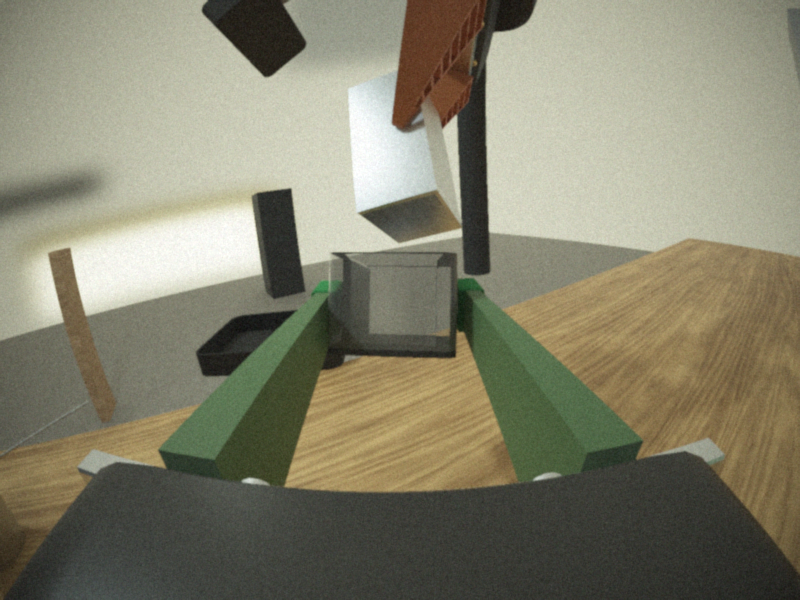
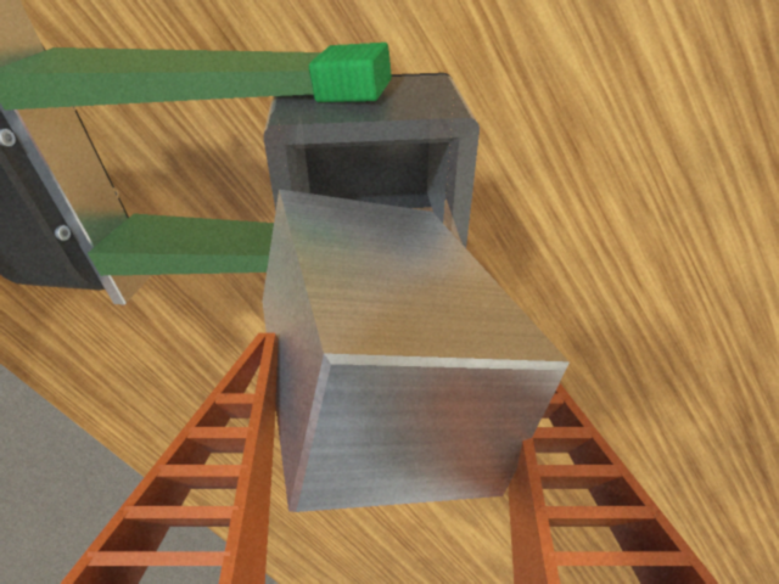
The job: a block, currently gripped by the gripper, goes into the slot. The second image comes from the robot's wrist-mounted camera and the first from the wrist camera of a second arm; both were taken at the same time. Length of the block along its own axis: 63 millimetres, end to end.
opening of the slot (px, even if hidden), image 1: [399, 260]
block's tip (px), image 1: [414, 222]
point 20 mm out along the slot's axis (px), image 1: [399, 212]
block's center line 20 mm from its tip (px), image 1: [408, 177]
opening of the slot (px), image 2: [374, 202]
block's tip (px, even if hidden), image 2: [346, 254]
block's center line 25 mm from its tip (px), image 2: [370, 307]
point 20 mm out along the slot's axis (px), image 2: [380, 245]
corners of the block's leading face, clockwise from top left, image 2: [282, 192], [426, 213], [399, 306], [266, 296]
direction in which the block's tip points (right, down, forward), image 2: [-0.27, -0.50, 0.82]
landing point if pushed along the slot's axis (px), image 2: [345, 224]
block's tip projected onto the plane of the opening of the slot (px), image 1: [414, 258]
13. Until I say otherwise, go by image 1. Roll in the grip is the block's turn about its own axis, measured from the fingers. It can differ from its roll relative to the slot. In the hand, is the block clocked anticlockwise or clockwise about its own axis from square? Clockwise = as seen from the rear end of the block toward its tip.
clockwise
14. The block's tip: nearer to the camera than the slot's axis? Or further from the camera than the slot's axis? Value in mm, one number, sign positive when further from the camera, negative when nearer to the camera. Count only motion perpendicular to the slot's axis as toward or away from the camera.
-9
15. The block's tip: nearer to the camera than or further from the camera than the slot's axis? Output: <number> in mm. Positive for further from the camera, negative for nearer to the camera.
-9
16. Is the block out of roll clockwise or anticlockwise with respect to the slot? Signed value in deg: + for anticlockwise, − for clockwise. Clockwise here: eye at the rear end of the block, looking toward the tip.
-16
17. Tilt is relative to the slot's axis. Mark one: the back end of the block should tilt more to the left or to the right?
right
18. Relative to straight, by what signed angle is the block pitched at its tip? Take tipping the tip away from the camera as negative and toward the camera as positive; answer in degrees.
+11°
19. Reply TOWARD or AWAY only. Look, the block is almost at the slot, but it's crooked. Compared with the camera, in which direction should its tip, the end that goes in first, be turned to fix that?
AWAY
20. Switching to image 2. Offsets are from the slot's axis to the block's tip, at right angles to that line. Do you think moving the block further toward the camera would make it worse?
No
